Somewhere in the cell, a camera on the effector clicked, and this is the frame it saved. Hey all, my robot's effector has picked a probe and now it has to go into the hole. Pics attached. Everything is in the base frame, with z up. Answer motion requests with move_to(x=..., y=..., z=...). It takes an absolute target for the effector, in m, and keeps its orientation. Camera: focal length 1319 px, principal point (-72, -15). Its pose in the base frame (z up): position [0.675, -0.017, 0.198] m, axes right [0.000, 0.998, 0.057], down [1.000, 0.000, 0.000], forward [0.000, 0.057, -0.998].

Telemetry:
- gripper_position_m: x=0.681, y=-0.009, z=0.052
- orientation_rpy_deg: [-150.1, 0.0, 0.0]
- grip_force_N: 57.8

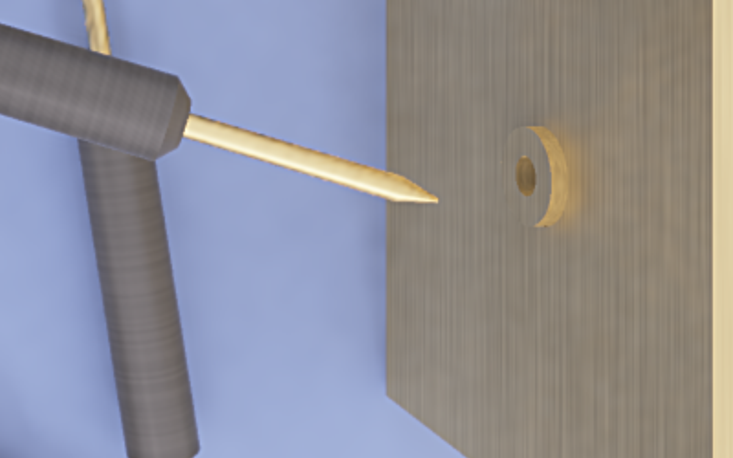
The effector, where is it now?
x=0.681, y=-0.009, z=0.052
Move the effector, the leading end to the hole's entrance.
move_to(x=0.678, y=-0.001, z=0.054)
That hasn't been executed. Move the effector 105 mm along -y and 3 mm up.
move_to(x=0.681, y=-0.114, z=0.055)
